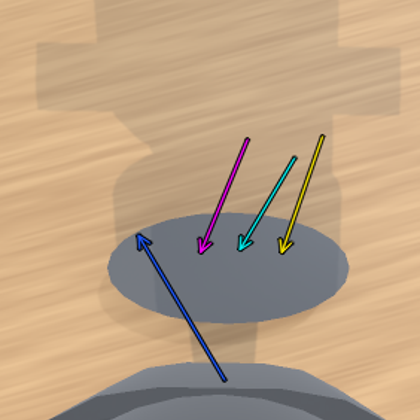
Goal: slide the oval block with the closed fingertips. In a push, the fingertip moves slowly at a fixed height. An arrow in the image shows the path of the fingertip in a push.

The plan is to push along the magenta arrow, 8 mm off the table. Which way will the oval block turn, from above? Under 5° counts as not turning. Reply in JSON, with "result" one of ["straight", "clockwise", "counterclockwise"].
{"result": "counterclockwise"}
